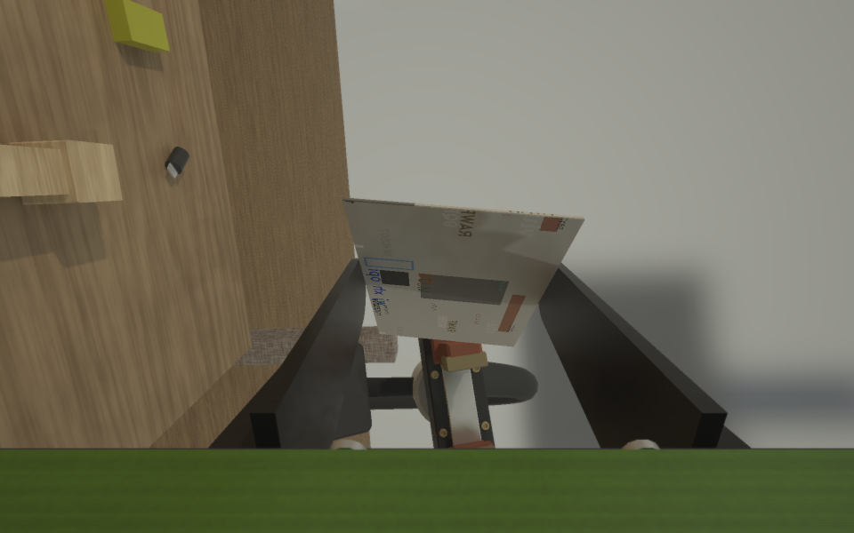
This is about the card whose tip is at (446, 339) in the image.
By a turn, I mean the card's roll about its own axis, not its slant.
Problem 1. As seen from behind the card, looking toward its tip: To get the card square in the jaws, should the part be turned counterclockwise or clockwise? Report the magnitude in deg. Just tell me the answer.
counterclockwise, 6°

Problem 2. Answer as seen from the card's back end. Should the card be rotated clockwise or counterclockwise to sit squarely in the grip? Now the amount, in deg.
counterclockwise, 6°

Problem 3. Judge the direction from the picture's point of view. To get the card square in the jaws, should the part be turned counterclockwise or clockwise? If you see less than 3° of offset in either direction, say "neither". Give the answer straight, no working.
counterclockwise

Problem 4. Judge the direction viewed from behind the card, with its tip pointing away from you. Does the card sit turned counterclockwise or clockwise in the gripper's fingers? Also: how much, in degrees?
clockwise, 6°
